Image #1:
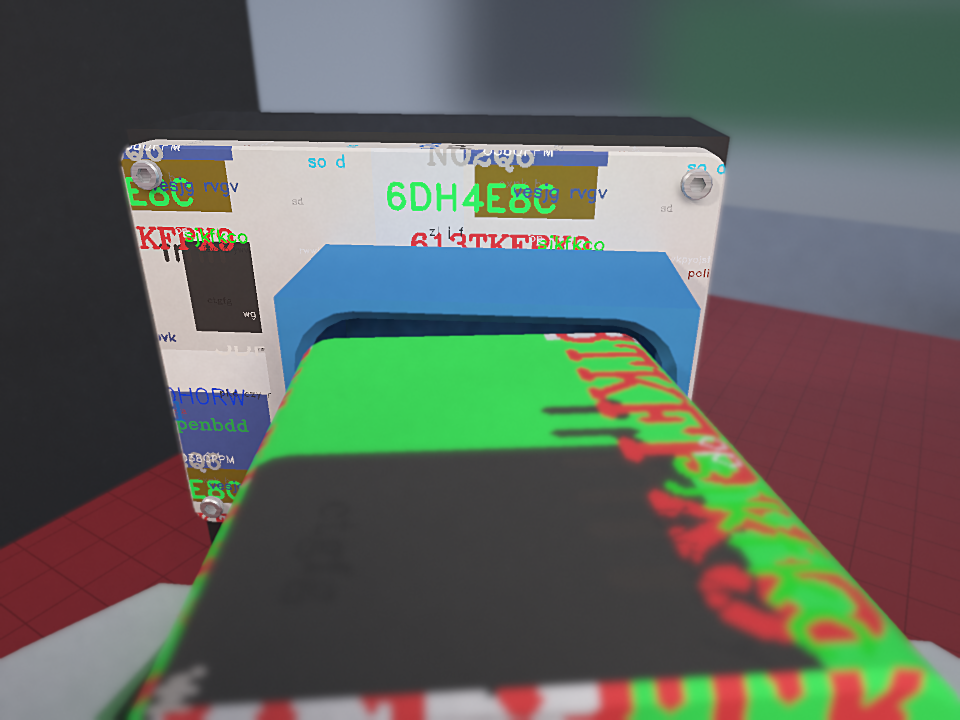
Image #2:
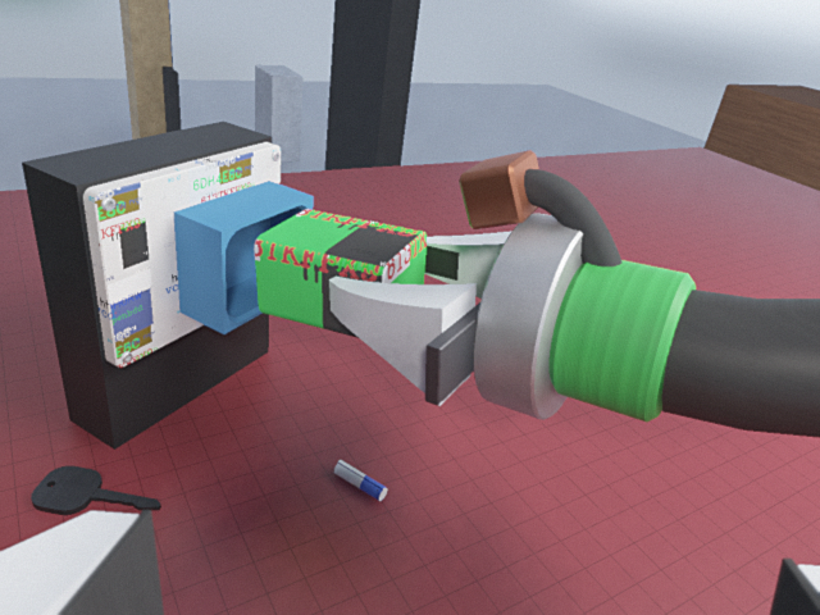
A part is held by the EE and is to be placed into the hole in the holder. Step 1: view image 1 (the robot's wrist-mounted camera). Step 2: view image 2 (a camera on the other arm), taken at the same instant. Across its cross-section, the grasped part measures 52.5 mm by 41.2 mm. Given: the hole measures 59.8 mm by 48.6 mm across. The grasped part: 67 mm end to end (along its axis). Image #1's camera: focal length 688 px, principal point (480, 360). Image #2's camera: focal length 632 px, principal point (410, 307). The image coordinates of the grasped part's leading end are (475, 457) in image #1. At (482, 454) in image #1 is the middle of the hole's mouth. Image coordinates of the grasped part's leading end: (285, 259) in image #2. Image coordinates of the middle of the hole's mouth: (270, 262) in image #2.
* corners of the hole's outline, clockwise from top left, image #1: (300, 321), (671, 332), (639, 569), (327, 554)
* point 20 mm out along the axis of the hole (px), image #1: (473, 527)
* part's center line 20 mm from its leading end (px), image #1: (486, 529)
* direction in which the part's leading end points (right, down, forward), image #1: [-0.08, -0.35, 0.94]
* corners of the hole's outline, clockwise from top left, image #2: (227, 237), (308, 205), (304, 283), (229, 324)
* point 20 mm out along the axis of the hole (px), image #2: (300, 275)
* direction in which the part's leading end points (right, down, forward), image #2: [-0.92, -0.22, 0.32]
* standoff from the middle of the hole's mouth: 10.1 mm
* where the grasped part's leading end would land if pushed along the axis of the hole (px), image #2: (270, 252)
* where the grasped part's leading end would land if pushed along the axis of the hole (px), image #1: (479, 425)

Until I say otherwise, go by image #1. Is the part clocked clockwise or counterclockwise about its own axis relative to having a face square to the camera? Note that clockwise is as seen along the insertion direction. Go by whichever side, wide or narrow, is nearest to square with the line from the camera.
clockwise

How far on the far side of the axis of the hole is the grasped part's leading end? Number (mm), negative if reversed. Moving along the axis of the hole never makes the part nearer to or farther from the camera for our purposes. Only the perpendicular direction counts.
-5.9

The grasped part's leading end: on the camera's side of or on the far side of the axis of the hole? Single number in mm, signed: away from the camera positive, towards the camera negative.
-5.9

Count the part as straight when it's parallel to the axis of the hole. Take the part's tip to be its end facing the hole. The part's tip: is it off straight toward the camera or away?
Away, by 6°.

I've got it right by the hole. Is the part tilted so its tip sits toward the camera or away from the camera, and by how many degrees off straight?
Tip away from the camera, 6°

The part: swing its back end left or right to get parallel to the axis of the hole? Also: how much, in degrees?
8° left
